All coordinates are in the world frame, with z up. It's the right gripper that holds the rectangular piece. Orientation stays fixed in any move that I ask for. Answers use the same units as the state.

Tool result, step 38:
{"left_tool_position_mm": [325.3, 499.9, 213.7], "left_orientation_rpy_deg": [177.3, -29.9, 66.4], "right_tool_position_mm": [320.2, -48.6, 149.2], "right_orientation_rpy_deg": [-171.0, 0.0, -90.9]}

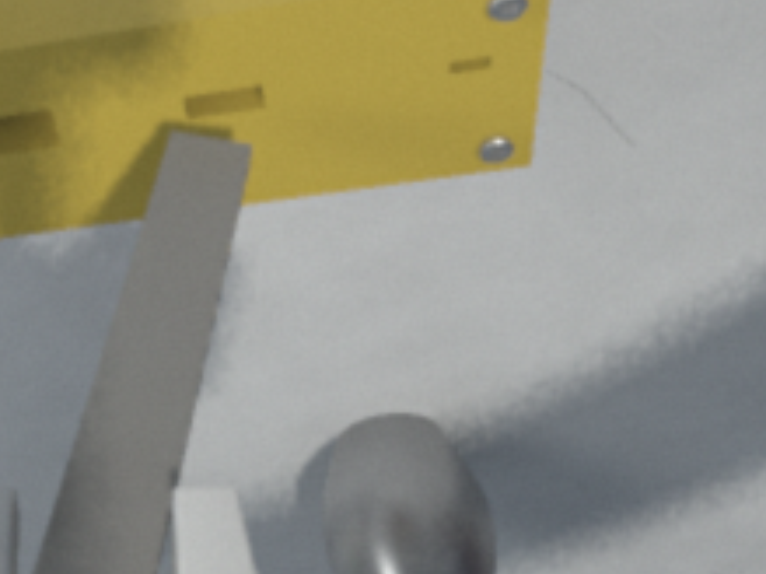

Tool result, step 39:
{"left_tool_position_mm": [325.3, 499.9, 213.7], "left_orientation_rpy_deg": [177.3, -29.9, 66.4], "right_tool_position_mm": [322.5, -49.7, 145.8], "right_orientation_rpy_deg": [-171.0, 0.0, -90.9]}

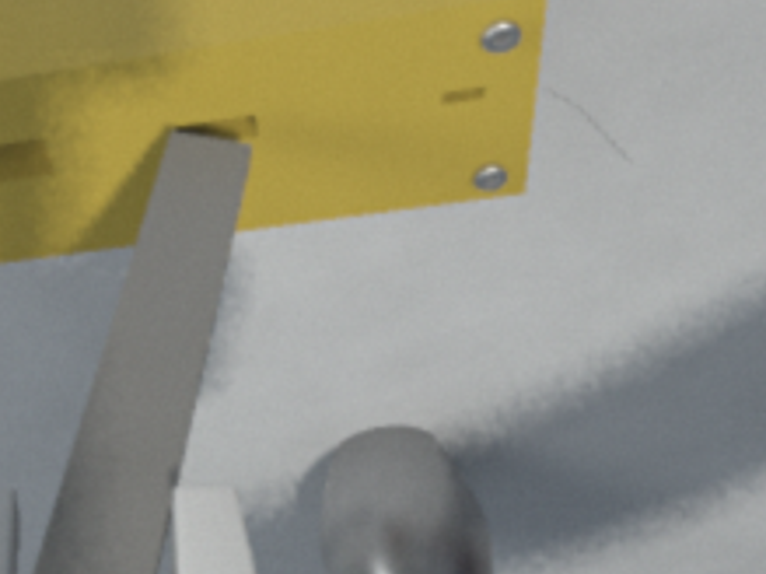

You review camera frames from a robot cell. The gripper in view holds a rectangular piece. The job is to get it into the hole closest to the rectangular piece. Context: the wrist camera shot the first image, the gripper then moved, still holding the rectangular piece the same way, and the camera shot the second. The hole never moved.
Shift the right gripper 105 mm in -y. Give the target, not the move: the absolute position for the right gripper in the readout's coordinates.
[322.5, -154.7, 145.8]

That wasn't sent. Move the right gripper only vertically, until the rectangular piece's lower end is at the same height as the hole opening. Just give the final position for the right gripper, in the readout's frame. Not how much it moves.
[322.5, -49.7, 139.5]
